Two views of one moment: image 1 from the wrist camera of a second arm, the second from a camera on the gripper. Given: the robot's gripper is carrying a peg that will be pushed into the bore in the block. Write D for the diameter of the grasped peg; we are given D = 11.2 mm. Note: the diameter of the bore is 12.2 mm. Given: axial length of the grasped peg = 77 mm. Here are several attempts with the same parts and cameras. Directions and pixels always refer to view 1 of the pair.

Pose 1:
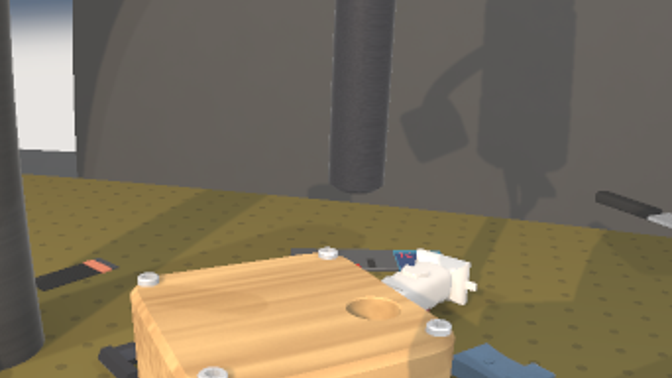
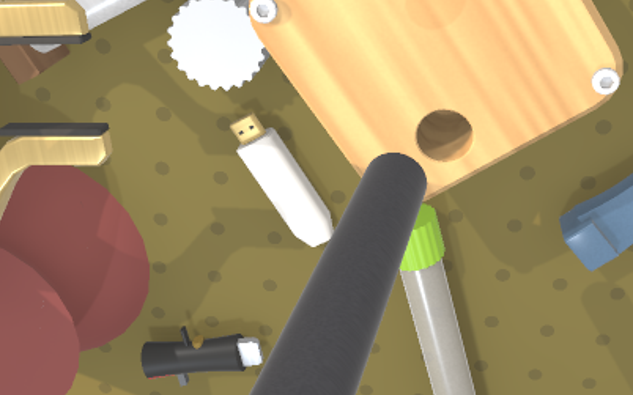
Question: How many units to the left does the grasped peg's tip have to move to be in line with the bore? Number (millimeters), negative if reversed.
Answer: -5.2

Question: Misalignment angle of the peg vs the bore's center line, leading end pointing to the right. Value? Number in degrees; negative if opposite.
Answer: 0

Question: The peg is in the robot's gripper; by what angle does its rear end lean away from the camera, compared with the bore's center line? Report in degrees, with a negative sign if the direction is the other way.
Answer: -7

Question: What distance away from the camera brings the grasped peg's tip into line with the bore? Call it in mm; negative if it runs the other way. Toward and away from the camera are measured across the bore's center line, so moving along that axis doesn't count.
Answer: +8.1
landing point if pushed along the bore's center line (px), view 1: [349, 322]
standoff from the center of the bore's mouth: 30.0 mm

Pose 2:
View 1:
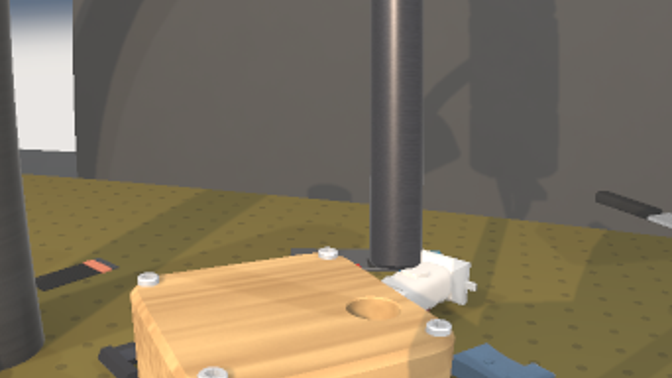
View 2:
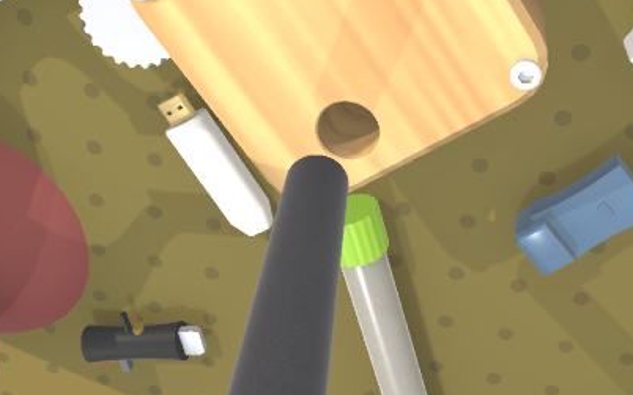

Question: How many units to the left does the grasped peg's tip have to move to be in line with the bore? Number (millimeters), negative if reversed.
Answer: +4.2

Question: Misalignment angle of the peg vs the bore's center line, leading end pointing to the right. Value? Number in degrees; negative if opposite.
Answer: +3

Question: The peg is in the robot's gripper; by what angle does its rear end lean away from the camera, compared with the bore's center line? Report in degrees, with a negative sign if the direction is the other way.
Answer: +9

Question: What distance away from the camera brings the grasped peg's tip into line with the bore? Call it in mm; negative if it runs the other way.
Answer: +3.3
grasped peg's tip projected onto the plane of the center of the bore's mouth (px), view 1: [392, 315]
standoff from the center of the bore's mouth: 11.8 mm

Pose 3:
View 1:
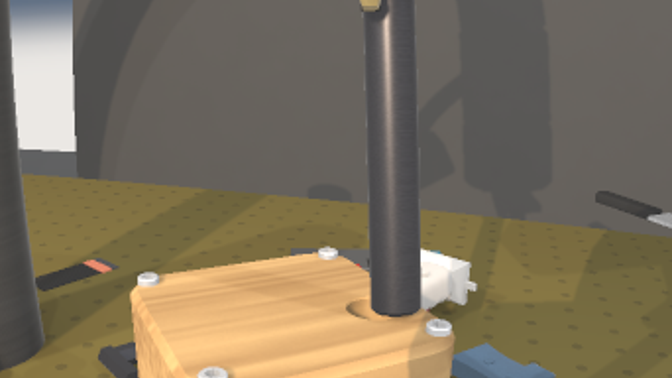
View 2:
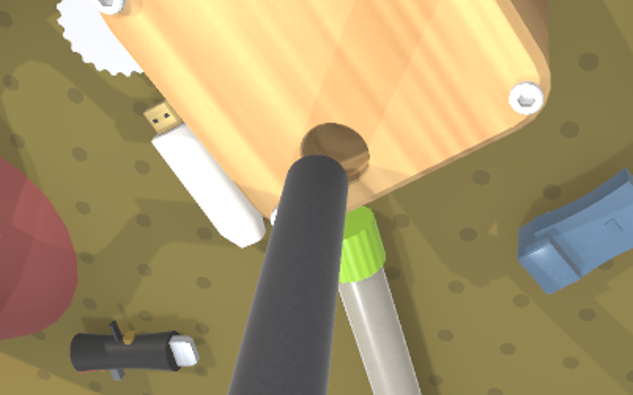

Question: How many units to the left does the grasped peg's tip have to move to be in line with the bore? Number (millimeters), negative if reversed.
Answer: +5.0

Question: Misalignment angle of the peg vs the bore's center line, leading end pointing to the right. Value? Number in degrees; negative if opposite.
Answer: +5

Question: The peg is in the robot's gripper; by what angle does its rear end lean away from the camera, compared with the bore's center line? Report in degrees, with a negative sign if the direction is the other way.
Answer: +9

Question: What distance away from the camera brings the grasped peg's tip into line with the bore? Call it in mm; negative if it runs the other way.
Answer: +3.2
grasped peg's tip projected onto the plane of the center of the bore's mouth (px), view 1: [395, 315]
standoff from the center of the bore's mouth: 1.0 mm

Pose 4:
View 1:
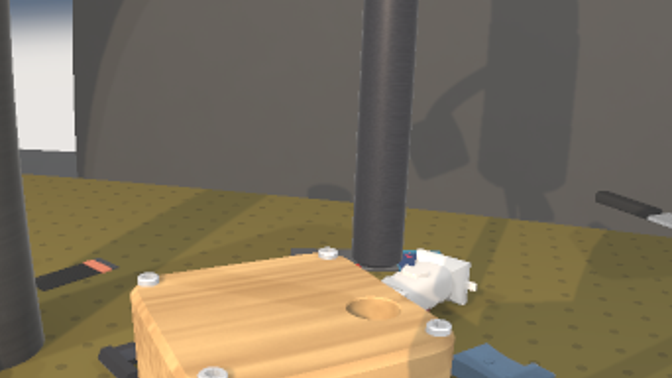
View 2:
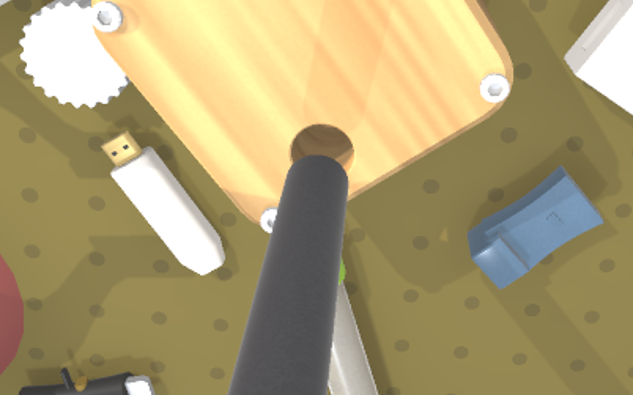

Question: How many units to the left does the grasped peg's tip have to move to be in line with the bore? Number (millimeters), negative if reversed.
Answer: 0.0

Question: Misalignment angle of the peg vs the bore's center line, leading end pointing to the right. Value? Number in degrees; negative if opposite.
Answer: 0

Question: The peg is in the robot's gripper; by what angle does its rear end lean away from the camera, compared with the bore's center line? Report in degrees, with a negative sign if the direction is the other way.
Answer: 0

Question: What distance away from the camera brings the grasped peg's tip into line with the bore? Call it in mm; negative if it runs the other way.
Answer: 0.0
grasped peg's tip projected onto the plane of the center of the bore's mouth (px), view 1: [373, 307]
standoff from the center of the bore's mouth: 11.3 mm

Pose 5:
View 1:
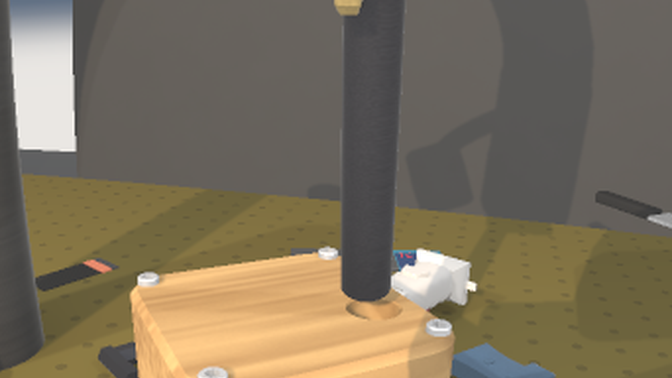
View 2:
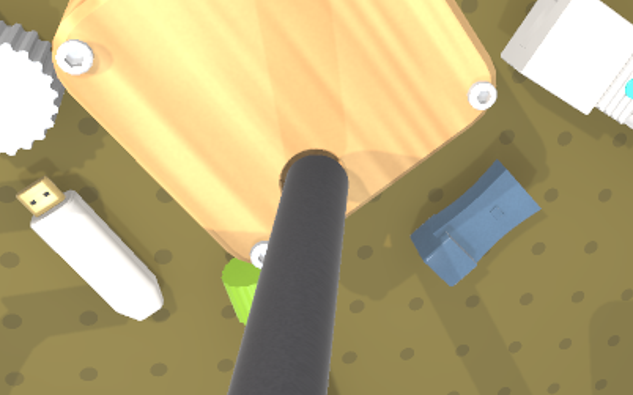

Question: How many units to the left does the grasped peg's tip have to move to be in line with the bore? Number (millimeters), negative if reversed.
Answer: -2.1

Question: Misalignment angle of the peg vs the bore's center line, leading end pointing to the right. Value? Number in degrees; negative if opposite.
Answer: +1

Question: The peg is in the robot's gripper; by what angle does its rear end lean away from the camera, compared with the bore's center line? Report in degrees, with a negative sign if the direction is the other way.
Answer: -15

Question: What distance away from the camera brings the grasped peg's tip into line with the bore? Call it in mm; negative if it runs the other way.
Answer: 0.0
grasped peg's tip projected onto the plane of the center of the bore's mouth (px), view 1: [364, 307]
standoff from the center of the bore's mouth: 4.4 mm

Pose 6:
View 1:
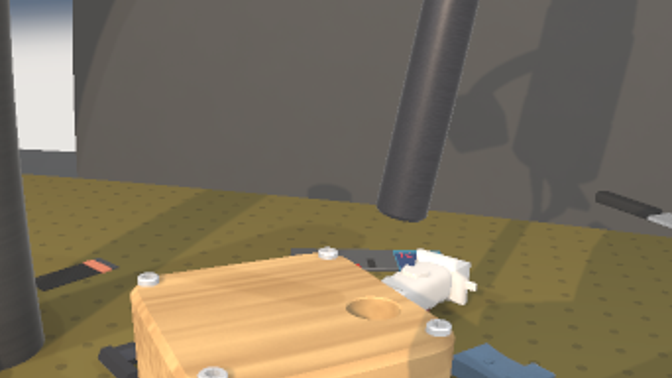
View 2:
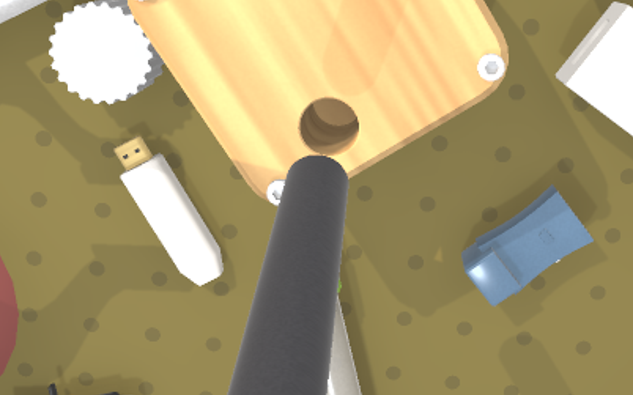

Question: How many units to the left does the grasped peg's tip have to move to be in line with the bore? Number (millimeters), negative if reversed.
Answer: +4.5

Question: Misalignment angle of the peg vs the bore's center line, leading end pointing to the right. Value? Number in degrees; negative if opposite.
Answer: -9

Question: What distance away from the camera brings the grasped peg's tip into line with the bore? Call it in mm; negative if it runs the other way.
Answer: +0.3
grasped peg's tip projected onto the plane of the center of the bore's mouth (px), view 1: [393, 309]
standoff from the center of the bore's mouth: 22.3 mm
